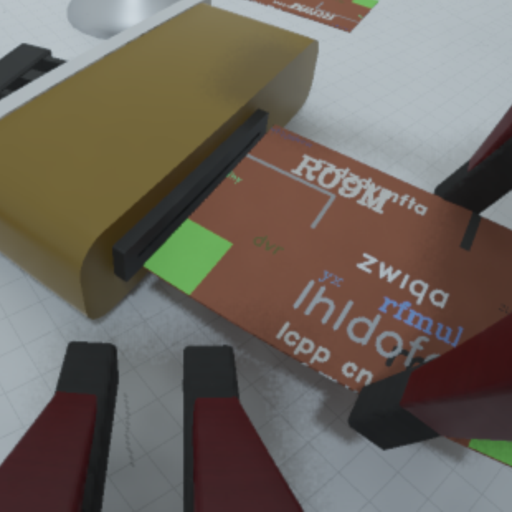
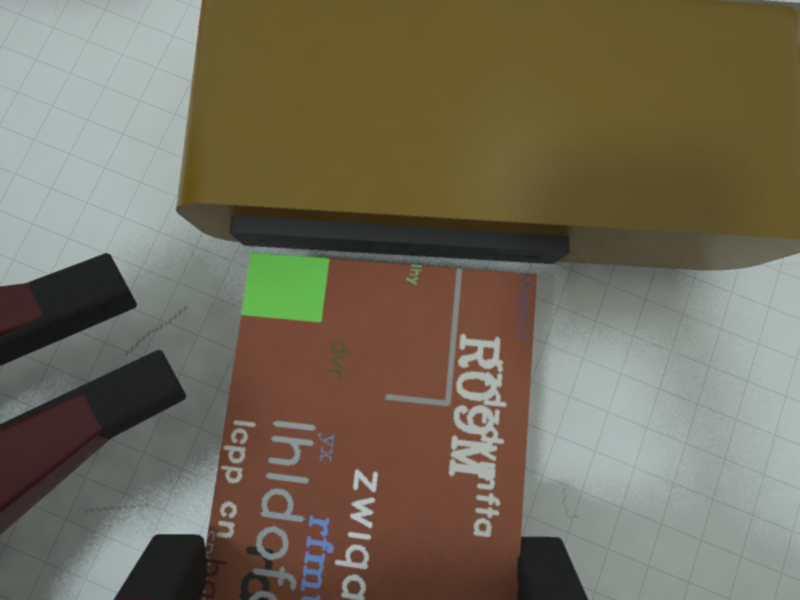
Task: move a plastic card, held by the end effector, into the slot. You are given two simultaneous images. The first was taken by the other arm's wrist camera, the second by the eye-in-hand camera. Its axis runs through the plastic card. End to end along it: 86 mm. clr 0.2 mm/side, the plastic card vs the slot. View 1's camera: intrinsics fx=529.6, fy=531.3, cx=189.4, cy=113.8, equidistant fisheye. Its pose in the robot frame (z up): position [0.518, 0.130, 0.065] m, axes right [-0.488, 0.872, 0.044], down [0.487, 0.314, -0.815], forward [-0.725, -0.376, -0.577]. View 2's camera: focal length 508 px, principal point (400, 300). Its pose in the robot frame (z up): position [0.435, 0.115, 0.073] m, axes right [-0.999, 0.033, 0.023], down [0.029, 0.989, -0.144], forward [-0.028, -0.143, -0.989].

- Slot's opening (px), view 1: (207, 187)
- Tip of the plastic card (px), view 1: (216, 188)
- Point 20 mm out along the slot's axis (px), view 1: (279, 222)
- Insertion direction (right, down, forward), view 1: [-0.83, -0.36, 0.44]
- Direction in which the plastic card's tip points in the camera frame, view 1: [-0.80, -0.37, 0.48]
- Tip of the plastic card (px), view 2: (389, 263)
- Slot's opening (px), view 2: (399, 249)
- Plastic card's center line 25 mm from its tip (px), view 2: (375, 398)
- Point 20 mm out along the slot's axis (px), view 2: (393, 352)
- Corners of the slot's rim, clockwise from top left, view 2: (263, 240), (535, 256), (533, 257), (264, 241)
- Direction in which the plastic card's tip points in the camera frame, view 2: [0.10, -0.98, 0.16]
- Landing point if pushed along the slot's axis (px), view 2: (390, 244)
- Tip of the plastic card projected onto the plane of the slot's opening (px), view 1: (204, 182)
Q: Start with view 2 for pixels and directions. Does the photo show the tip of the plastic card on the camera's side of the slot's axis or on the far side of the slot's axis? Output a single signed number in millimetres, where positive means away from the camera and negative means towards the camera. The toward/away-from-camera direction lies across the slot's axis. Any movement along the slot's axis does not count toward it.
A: -3.0
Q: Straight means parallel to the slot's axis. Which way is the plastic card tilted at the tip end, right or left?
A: Right
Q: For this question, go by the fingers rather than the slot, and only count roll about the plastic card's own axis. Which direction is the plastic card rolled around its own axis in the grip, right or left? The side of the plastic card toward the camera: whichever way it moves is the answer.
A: Left
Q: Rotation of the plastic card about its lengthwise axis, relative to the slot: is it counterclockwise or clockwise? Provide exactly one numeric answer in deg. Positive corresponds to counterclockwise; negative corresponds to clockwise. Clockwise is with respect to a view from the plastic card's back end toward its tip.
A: +7.0
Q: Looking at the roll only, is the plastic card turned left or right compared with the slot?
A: Left
